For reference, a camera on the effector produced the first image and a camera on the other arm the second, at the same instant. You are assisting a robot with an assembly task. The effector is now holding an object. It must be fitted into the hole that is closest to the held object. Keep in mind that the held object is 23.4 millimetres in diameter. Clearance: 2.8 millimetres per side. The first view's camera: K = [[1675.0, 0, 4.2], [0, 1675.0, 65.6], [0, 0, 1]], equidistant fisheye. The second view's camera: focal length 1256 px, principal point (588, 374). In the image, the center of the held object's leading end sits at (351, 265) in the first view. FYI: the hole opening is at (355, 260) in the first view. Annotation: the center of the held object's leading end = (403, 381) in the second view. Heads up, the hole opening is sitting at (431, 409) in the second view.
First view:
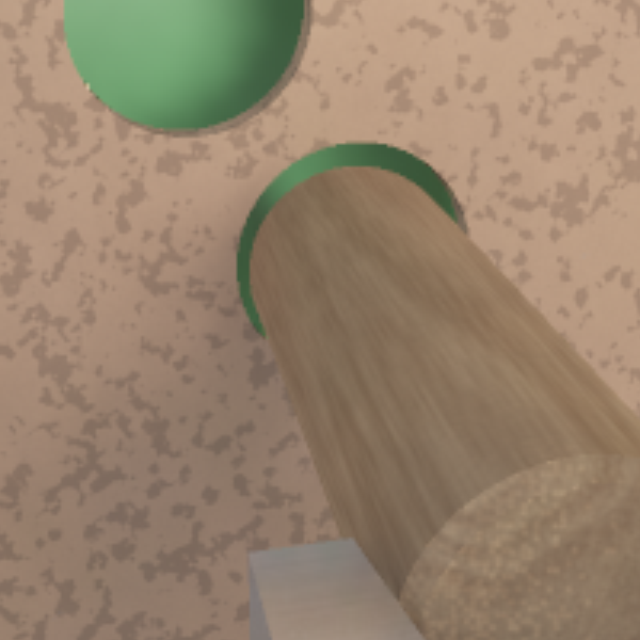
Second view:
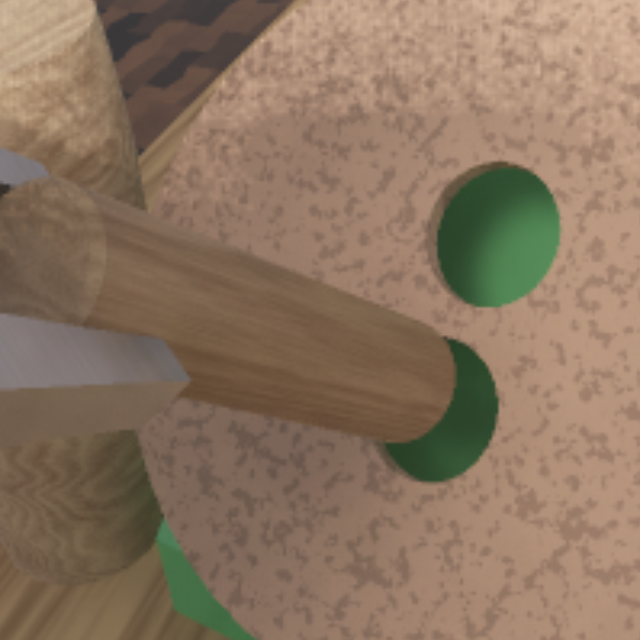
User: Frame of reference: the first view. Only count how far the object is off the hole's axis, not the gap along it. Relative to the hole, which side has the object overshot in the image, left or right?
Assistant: Left

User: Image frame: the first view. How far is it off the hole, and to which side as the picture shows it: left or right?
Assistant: 3 mm to the left

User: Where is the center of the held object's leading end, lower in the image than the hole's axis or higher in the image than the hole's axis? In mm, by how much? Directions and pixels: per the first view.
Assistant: 3 mm higher

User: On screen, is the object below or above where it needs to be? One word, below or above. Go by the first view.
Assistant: above
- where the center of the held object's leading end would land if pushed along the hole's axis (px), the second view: (432, 387)
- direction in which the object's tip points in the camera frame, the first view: [0.04, -0.14, 0.99]
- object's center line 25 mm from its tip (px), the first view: (391, 330)
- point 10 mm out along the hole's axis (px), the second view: (406, 405)
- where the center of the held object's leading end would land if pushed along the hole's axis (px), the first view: (328, 240)
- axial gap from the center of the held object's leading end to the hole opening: 12 mm
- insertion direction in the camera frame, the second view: [0.34, 0.10, 0.93]
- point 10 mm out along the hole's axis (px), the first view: (375, 282)
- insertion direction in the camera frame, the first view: [-0.03, -0.14, 0.99]

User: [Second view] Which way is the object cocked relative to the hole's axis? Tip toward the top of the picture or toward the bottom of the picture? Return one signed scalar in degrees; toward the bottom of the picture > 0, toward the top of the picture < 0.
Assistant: 3

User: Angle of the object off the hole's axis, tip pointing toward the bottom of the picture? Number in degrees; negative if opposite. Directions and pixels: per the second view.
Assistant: 3

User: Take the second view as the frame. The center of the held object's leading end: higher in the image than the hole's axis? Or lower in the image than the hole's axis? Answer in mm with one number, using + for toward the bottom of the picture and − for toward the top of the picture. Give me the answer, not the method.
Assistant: -4

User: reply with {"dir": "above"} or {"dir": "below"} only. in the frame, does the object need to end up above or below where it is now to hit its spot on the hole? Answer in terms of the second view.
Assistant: {"dir": "below"}
